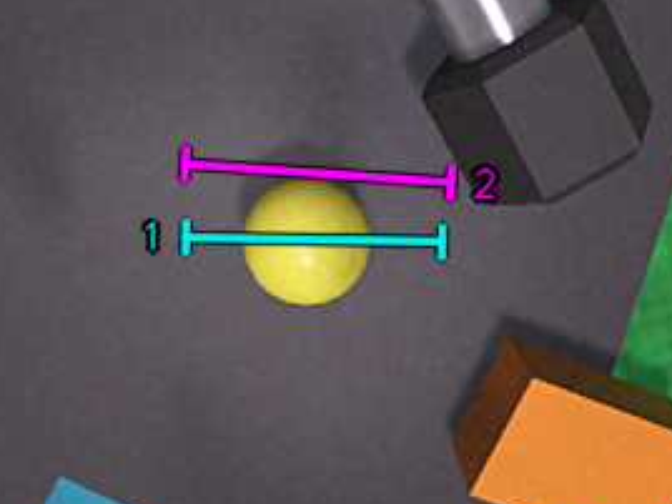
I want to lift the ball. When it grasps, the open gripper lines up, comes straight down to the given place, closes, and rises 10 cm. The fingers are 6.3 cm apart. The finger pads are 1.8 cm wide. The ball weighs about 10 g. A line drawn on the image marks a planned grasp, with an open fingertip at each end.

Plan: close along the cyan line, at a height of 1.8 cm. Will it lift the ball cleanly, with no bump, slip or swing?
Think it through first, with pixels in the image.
Open fingertips: [186, 237] and [442, 241]
Way in: clear.
The fingers overlap it by 1.4 cm from their tips.
Width at the pads: 3.1 cm
Once gripped, the pads press on it about 10° from head-on.
Weight: about 10 g
Center of mass: [306, 240], 0.1 cm horizontally from the middle of where it's gripped
The pads can hold that.
Answer: Yes.
